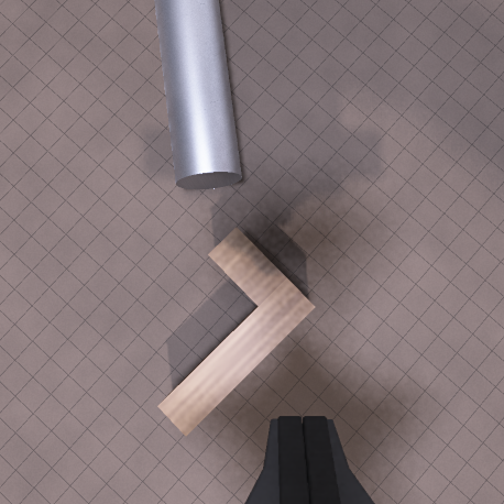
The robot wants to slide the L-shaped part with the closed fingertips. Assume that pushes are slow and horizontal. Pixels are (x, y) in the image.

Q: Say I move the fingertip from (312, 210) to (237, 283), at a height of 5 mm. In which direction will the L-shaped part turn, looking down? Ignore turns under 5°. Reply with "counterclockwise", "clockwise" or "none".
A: counterclockwise
